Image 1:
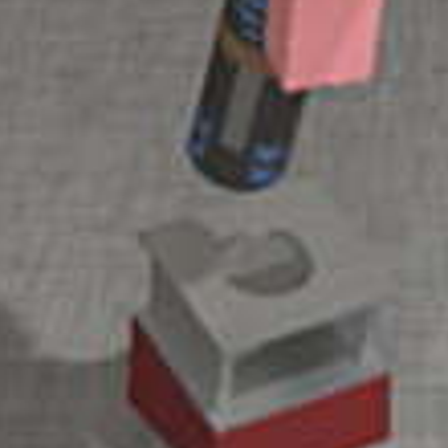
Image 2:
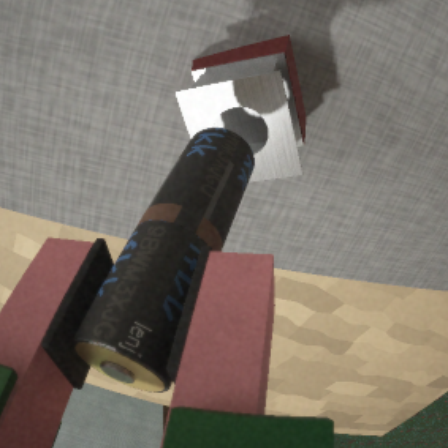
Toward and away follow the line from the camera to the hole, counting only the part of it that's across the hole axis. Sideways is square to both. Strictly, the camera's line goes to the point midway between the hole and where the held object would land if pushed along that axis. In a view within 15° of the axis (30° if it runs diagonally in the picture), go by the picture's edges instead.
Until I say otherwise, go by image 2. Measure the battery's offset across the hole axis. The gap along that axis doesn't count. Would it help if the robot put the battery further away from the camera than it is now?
Yes

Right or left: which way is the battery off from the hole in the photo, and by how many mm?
Left, 3 mm

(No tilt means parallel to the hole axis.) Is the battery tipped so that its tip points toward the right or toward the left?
Its tip points toward the right.

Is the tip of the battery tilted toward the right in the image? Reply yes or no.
yes

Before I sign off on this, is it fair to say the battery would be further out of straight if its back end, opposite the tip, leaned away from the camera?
Yes

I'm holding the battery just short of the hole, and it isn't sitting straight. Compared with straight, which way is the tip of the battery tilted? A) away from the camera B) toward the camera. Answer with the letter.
B

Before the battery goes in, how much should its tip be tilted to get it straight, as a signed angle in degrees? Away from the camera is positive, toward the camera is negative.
+8°
